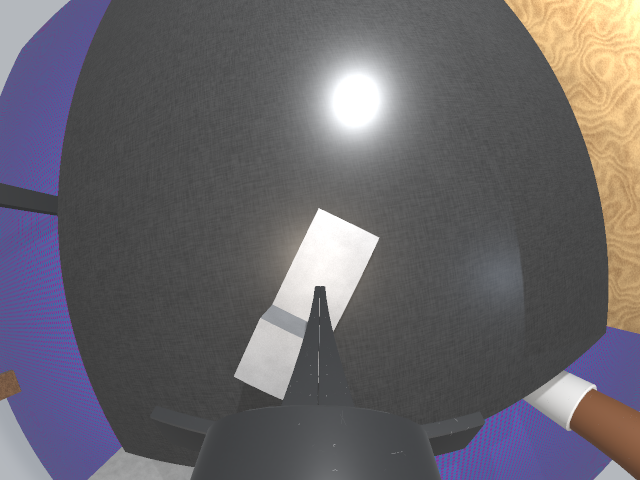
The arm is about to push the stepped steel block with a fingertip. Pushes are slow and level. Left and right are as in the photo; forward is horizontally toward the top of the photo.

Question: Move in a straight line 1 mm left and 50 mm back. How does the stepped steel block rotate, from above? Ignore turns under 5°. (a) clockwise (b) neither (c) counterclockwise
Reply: a

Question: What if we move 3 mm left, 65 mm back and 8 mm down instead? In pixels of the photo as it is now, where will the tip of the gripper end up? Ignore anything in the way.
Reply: (316, 368)

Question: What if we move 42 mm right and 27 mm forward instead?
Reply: (380, 248)

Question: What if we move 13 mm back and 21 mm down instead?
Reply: (320, 300)

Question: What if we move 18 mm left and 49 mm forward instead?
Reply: (294, 217)
